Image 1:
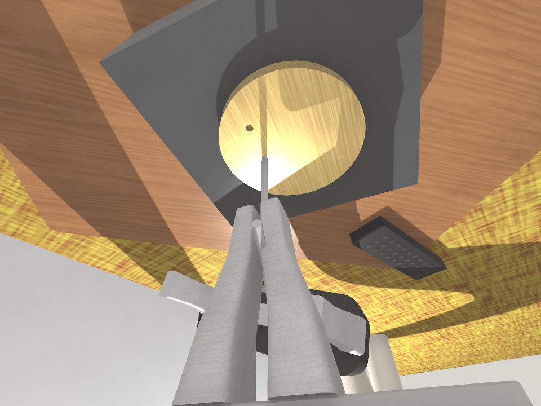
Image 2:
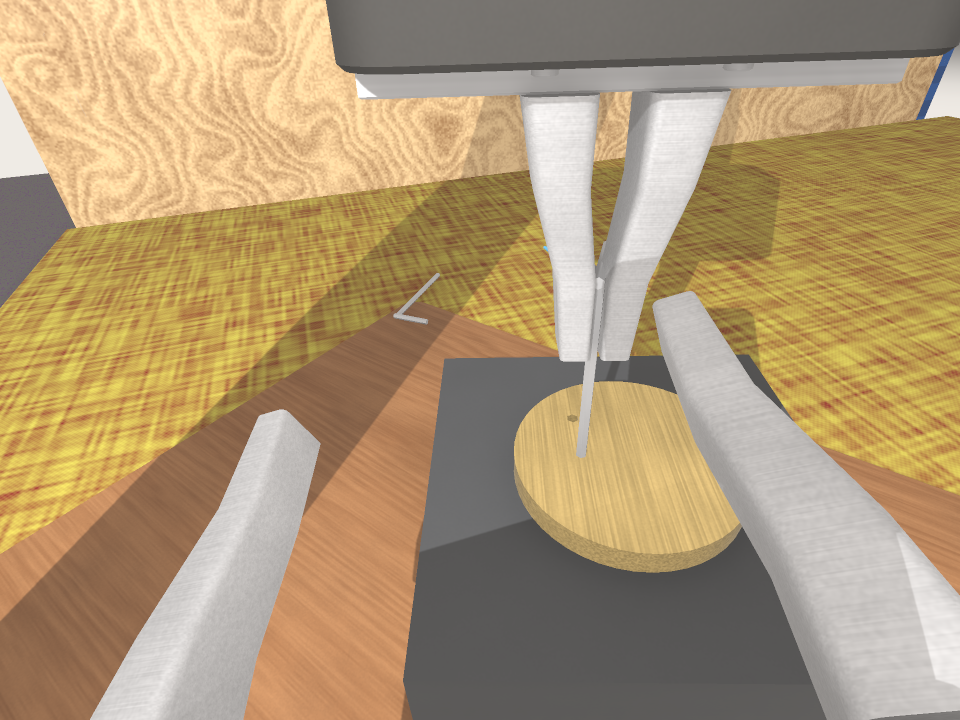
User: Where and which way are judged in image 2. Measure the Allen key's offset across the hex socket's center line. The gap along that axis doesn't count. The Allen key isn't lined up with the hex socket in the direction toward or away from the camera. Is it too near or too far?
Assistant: Too near
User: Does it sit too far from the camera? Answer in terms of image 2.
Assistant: No.
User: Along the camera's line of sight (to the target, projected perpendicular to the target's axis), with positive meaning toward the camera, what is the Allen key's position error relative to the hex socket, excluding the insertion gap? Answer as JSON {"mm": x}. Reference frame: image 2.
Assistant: {"mm": 18.0}
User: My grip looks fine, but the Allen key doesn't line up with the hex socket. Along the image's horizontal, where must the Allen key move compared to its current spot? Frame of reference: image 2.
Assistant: To the left of it.
